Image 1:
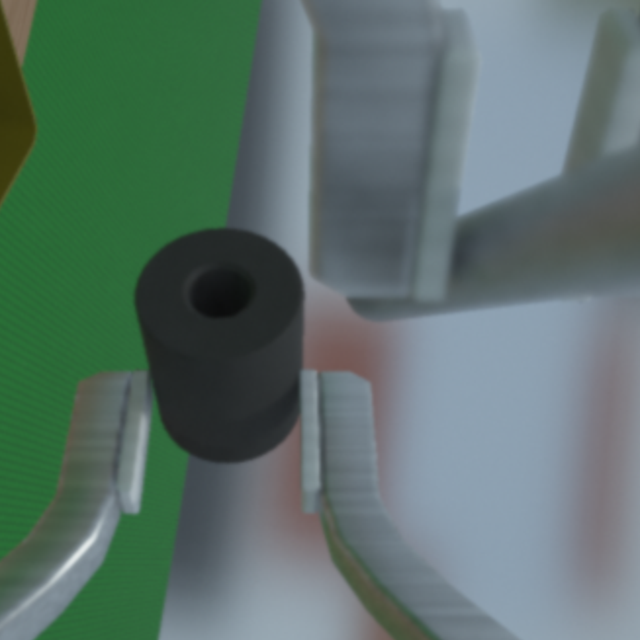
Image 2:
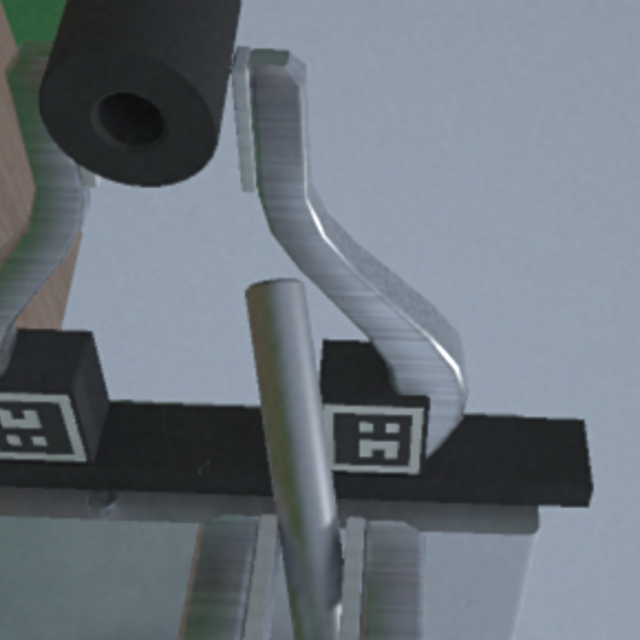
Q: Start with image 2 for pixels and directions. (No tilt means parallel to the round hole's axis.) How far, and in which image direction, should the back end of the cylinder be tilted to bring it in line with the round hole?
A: 17.5° to the left
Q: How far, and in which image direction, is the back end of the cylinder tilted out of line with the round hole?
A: 17.5° to the right
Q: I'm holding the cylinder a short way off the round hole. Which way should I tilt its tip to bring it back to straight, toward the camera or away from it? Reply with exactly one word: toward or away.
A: away
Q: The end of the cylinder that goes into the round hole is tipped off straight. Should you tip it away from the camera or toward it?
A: away
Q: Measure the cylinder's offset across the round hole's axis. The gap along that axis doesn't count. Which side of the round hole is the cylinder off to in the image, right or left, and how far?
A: Right, 17.9 mm
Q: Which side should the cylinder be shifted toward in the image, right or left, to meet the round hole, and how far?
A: Left, 17.9 mm
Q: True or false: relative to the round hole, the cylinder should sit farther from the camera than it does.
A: False
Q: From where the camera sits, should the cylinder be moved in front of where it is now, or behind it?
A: in front
